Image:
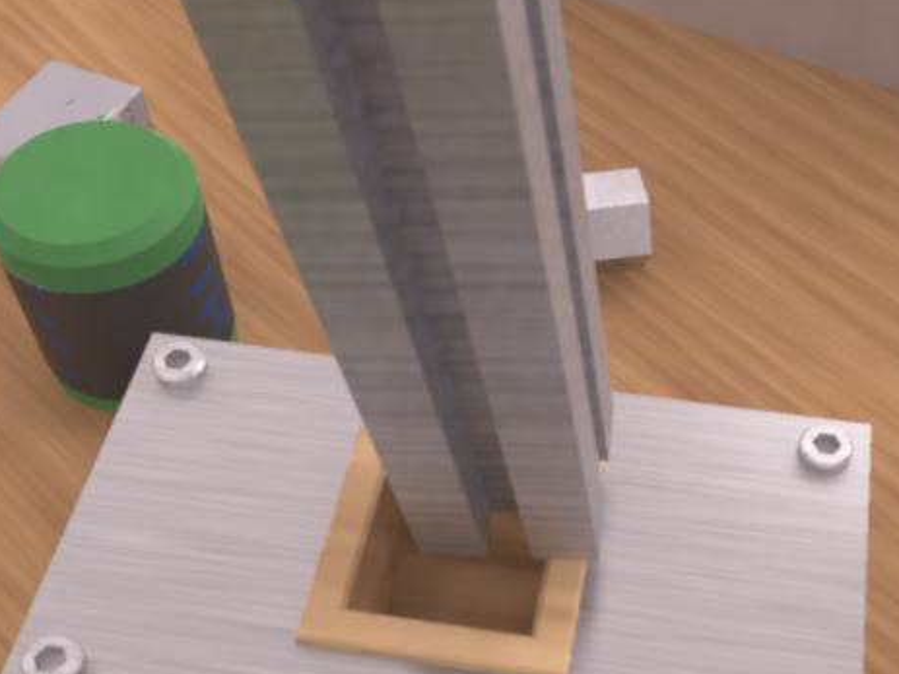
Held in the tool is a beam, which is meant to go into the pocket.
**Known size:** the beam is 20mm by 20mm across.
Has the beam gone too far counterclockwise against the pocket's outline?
Yes
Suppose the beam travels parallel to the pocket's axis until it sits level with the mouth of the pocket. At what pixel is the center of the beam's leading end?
[519, 499]
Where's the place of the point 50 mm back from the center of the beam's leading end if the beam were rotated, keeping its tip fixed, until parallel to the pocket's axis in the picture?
[512, 111]
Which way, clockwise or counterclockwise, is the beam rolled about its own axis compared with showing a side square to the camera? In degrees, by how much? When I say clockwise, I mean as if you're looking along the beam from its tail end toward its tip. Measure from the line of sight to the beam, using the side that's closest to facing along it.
Clockwise, 19 deg
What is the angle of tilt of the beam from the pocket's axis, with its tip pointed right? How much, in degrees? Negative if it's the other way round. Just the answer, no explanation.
+8
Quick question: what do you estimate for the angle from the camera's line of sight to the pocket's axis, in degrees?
34 deg
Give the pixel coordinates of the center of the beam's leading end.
[519, 479]
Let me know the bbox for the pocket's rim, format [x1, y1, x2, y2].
[345, 458, 560, 633]
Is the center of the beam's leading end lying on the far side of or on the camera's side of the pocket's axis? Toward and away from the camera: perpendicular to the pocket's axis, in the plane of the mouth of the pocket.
Far side
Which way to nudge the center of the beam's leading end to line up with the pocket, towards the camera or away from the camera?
Towards
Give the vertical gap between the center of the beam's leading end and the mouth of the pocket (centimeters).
0.4 cm
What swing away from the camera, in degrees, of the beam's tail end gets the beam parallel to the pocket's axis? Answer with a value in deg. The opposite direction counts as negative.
+5
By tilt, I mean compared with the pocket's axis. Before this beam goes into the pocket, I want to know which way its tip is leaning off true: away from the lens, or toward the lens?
Away from the lens
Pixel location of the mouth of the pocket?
[456, 542]
